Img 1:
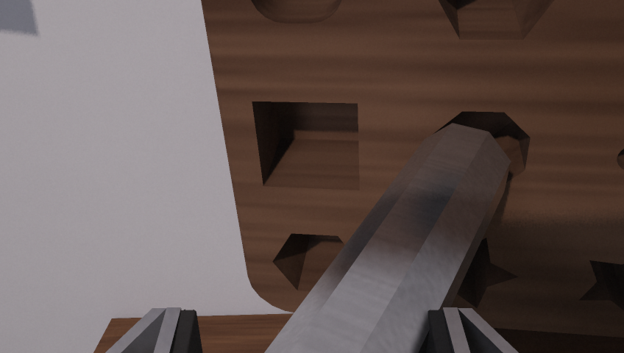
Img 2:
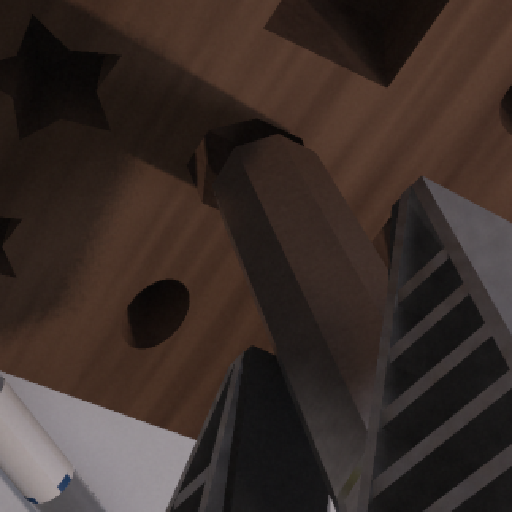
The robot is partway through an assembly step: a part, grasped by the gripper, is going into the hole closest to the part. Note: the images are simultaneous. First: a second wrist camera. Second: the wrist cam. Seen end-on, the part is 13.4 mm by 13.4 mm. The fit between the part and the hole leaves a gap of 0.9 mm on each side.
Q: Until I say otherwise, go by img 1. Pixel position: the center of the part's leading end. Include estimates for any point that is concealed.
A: x=464, y=163
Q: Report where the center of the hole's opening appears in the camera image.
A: x=478, y=152
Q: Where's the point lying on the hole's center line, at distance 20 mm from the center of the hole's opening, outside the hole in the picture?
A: x=487, y=233
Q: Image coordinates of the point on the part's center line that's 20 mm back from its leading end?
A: x=421, y=235
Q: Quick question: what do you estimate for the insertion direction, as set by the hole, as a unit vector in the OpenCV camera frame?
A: [0.15, -0.58, 0.80]
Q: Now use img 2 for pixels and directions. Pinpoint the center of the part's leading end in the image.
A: x=269, y=186
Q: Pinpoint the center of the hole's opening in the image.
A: x=251, y=171
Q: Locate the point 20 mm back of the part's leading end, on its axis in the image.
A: x=302, y=254
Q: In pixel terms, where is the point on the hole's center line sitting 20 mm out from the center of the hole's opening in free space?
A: x=244, y=273
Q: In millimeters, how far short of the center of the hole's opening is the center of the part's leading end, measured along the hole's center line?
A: 5 mm
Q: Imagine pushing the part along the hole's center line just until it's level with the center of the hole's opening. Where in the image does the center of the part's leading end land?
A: x=270, y=161
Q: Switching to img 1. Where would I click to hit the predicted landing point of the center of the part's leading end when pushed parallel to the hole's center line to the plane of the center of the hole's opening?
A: x=463, y=145
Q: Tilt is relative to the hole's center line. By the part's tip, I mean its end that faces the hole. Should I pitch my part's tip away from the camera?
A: No.
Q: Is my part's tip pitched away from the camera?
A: Yes.
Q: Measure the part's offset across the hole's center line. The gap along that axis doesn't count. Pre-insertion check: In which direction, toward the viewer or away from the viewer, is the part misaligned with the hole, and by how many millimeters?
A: Toward the viewer, 2 mm
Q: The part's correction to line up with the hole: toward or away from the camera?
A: Away
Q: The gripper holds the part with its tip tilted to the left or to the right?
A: The tip is tilted to the right.
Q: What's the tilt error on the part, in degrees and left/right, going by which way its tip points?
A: 18° right
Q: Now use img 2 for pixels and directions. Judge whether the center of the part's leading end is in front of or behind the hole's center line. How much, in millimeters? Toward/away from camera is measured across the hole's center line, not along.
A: 2 mm in front
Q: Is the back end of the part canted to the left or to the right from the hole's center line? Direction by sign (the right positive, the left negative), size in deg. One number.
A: 12
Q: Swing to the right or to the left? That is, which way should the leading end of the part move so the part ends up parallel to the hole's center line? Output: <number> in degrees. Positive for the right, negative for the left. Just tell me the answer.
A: 12
